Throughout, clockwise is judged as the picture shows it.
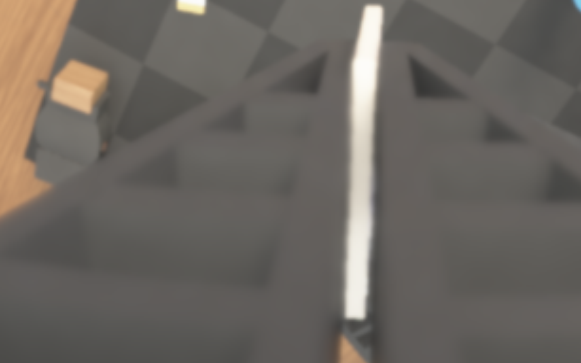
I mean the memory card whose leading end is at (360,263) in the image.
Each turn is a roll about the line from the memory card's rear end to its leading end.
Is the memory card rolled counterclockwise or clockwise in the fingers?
Clockwise
